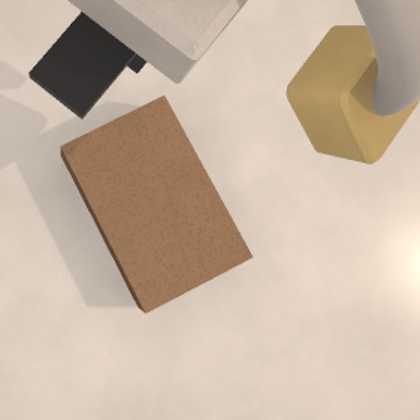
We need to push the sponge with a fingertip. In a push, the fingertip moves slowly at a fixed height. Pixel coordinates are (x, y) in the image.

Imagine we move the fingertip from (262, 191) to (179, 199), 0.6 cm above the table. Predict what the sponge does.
It slides along with almost no turn.

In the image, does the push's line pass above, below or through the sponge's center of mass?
Through it

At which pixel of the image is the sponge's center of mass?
(151, 203)
